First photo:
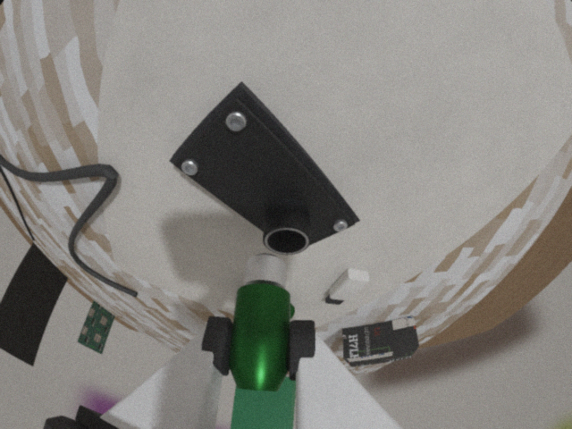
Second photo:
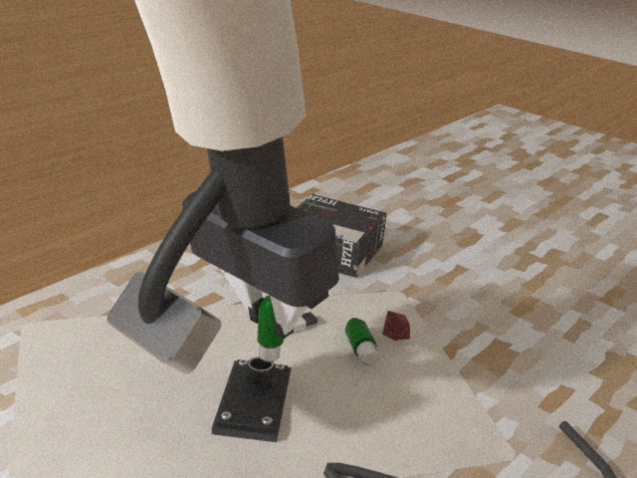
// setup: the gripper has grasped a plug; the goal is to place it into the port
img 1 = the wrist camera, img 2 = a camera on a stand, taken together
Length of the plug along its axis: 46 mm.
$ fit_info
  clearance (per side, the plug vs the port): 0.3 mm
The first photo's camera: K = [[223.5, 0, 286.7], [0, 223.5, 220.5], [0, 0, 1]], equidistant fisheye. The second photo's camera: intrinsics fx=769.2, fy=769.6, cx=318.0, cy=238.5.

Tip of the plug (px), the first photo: (266, 260)
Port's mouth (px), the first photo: (286, 242)
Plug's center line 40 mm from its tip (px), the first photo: (258, 371)
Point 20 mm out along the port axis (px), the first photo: (285, 288)
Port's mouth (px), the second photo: (260, 363)
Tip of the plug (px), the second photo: (269, 357)
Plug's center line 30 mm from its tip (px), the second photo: (271, 319)
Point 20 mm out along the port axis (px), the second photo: (262, 339)
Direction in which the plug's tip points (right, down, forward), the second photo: [-0.09, 0.91, 0.40]
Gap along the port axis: 8 mm
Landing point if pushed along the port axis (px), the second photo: (268, 368)
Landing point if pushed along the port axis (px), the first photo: (267, 242)
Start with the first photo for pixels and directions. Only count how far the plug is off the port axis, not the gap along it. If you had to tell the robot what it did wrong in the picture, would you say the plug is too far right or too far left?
I'd say it's too far left.
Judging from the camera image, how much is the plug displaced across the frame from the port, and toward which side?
7 mm toward the left
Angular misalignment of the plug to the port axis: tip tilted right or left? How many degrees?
0°
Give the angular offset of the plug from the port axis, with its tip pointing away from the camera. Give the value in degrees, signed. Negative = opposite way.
0
